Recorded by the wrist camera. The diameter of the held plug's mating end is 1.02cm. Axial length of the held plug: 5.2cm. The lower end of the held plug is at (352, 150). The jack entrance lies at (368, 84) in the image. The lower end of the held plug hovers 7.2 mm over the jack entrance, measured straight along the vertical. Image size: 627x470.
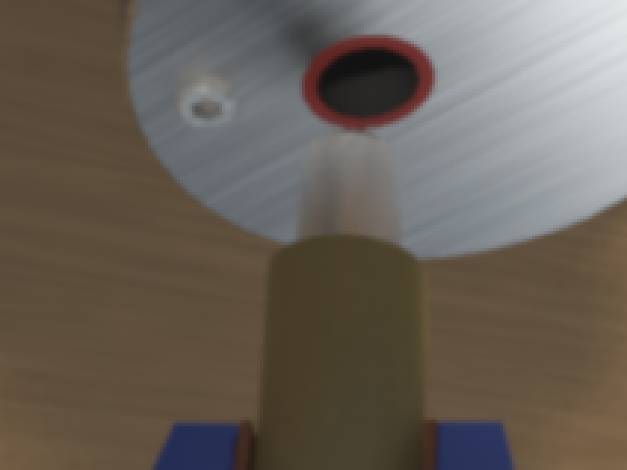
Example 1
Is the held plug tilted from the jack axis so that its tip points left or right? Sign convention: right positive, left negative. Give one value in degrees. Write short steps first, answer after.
Tip at (352, 150)
30 mm back along its center line: (341, 431)
If it were straight, that would be at (396, 417)
The difference has a component of 56.7 px left
At about 11.15 px/mm, that's 56.7 / 11.15 = 5.1 mm
Its rear end leans asin(5.1 / 30) = 10° that way, so its tip points right
So: 10

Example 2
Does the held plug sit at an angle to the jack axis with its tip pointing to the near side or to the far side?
near side

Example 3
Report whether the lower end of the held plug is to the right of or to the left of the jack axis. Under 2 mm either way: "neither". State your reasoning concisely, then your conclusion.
Tip at (352, 150), jack at (368, 84)
Gap along the axis ≈ 7.2 mm
Pushed straight in, it lands at (343, 93)
Its miss has a component of 26.5 px left
Scale that way ≈ 9.89 px/mm
Offset = 26.5 / 9.89 = 2.7 mm
So: left

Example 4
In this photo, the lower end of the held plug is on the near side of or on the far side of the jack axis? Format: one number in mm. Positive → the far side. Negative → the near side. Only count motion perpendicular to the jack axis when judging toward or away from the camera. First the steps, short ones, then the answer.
Tip at (352, 150), jack at (368, 84)
Gap along the axis ≈ 7.2 mm
Pushed straight in, it lands at (343, 93)
Its miss has a component of 5.8 px to the far side
Scale that way ≈ 6.79 px/mm
Offset = 5.8 / 6.79 = 0.9 mm
So: 0.9

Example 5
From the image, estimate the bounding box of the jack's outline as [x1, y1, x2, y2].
[316, 46, 419, 119]

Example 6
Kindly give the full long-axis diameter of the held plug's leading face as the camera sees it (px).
72

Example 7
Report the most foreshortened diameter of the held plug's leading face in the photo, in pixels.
41

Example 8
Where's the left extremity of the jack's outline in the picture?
(317, 92)

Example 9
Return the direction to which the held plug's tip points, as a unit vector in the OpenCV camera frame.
[0.00, -0.94, 0.35]

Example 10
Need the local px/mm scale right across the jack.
9.9
